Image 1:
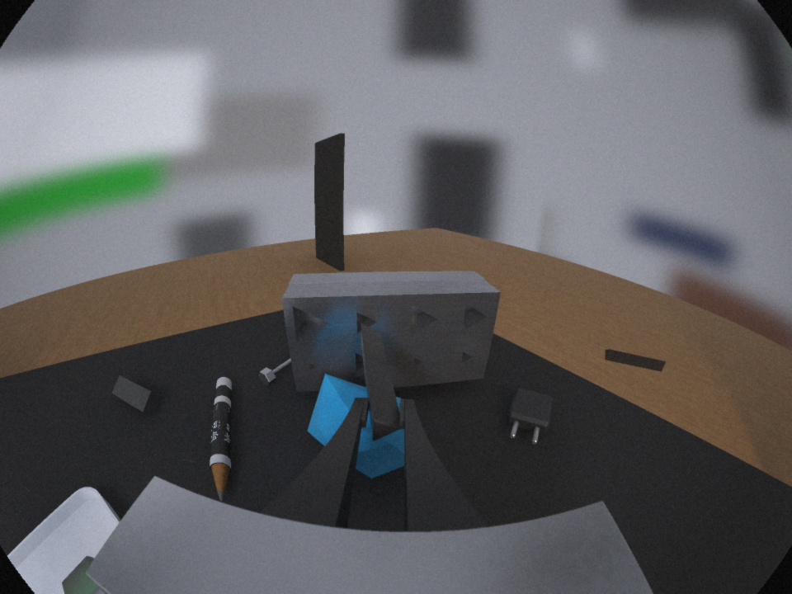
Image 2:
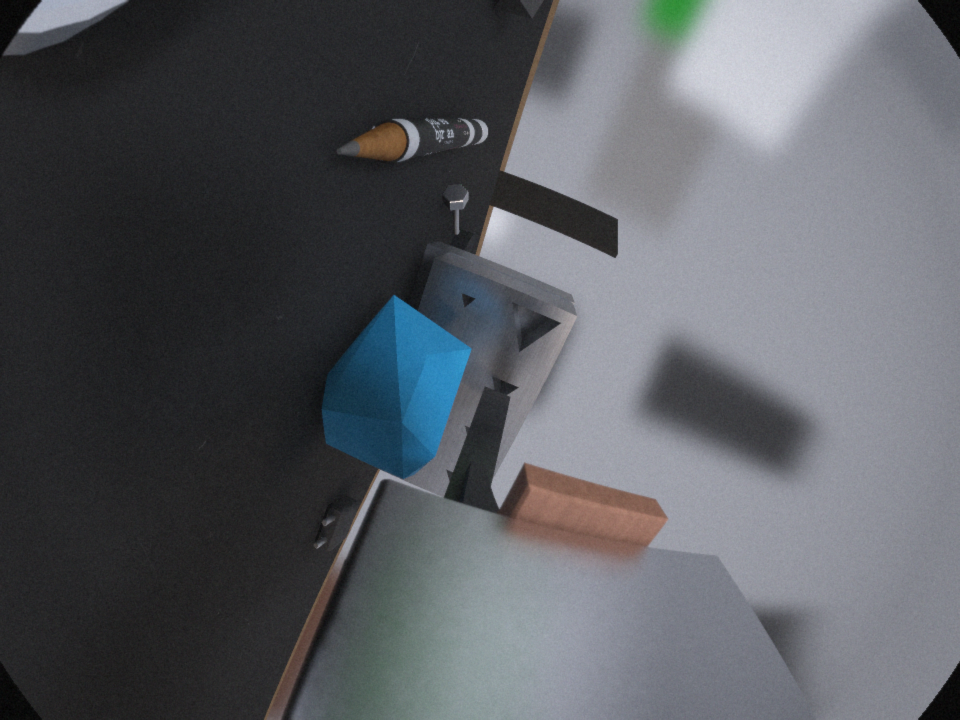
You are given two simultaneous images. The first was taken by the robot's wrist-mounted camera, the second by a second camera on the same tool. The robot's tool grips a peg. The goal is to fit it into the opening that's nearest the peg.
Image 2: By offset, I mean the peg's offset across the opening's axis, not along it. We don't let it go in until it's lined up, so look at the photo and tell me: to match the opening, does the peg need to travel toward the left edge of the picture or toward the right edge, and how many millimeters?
Toward the right edge, 3.1 mm
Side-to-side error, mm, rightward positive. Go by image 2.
-3.1 mm
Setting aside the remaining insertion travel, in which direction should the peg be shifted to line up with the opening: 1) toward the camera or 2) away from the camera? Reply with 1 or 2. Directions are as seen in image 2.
1
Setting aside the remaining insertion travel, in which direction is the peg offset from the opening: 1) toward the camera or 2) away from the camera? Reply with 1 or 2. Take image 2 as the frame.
2
